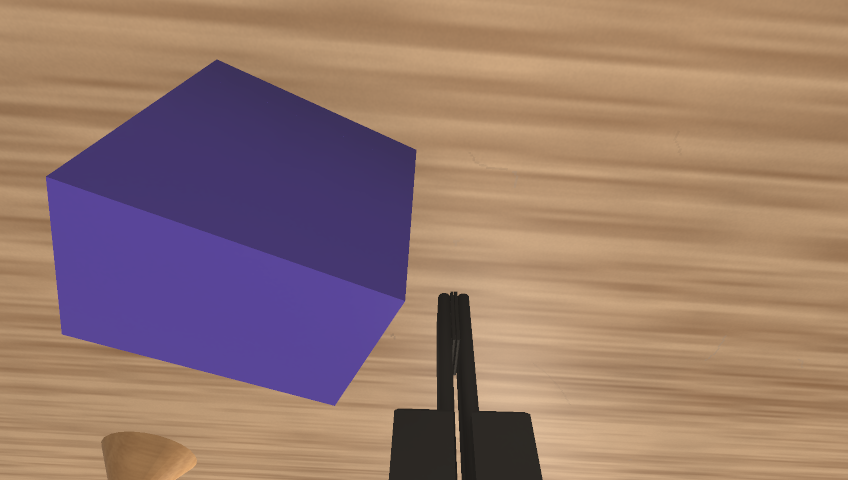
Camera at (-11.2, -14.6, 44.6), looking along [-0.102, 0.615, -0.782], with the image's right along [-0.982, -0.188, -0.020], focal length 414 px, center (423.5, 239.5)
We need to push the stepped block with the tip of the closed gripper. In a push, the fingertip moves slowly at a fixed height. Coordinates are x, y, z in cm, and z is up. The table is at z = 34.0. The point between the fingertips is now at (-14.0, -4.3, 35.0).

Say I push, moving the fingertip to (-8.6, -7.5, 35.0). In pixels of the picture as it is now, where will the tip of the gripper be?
(293, 207)

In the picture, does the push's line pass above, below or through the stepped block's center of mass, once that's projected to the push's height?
Through it

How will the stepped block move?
It slides along with almost no turn.

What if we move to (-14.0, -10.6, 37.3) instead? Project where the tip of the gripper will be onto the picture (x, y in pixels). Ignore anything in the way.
(527, 189)

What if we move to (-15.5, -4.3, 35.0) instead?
(494, 316)

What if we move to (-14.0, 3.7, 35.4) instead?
(412, 433)
